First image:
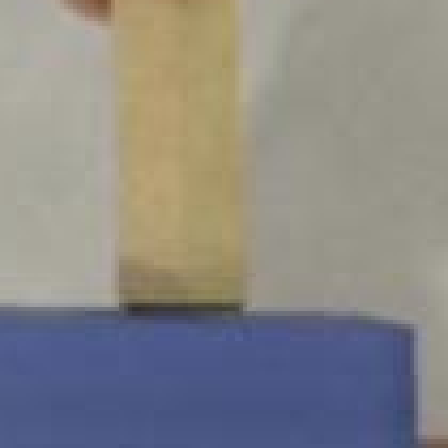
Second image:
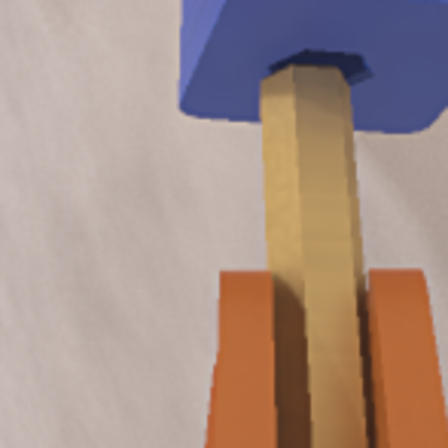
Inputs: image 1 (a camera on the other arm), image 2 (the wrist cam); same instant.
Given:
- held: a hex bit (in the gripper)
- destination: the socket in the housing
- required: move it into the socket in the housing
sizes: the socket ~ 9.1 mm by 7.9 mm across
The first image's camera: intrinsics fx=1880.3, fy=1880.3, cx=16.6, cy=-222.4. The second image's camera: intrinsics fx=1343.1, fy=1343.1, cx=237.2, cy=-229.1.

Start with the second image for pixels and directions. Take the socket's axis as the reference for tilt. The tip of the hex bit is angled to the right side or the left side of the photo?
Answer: It is angled to the left side.
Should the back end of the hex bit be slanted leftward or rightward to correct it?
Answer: It should be slanted leftward.
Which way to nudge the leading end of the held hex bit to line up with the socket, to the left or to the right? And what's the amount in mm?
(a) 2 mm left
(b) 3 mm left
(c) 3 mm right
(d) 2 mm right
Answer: d
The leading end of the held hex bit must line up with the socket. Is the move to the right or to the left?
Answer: Right
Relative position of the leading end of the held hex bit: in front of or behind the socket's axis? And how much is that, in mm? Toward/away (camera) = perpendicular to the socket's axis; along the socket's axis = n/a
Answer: Behind, 1 mm
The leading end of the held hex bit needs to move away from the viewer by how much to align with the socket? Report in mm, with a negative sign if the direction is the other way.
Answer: -1
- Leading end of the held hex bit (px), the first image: (182, 311)
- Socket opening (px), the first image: (156, 315)
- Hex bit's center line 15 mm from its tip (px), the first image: (174, 58)
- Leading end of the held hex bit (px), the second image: (304, 79)
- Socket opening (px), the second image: (321, 71)
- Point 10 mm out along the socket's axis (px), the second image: (325, 177)
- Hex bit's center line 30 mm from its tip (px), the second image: (325, 429)
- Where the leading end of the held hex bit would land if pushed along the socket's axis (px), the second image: (304, 76)
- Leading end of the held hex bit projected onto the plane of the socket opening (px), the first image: (182, 316)
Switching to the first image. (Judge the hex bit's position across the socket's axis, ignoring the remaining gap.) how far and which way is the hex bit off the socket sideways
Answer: 2 mm right
